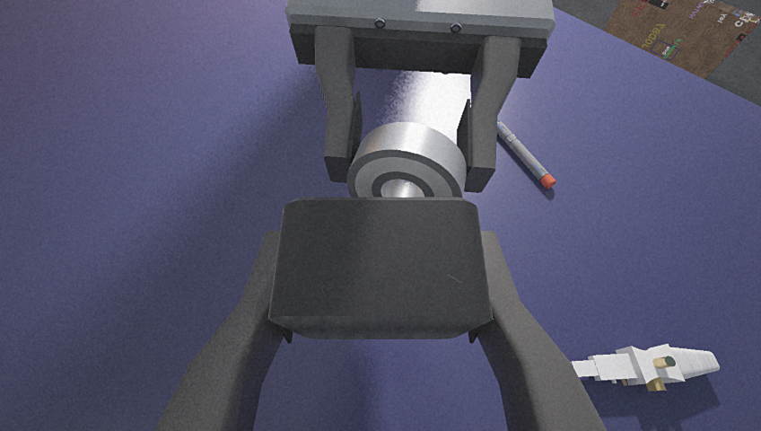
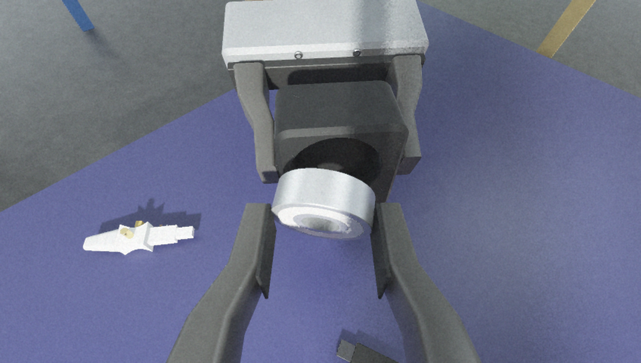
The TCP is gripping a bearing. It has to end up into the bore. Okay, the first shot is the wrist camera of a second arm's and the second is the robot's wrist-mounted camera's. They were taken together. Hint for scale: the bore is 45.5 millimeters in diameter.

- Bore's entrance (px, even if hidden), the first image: (386, 228)
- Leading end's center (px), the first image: (402, 195)
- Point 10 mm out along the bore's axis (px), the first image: (386, 204)
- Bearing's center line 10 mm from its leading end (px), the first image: (407, 176)
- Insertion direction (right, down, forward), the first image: [0.00, 0.91, -0.42]
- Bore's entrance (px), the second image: (335, 172)
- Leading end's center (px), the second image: (326, 193)
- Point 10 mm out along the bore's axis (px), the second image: (338, 188)
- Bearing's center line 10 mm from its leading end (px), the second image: (322, 213)
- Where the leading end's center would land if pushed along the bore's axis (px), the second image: (323, 171)
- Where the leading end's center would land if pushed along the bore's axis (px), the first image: (403, 227)
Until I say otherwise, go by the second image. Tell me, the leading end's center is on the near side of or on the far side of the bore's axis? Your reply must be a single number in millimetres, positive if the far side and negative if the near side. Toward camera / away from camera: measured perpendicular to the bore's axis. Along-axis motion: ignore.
-2
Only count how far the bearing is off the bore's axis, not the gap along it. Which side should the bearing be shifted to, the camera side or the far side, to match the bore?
The far side, 2 mm.
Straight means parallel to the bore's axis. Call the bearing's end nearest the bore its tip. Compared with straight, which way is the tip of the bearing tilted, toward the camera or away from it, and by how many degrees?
Toward the camera, 10°
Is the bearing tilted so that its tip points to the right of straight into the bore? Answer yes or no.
yes
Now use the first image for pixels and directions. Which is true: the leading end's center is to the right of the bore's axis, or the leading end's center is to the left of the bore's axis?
Right
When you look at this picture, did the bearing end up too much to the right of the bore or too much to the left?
right
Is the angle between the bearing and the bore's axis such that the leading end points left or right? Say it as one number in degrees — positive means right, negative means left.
-14
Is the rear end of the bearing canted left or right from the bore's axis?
Right
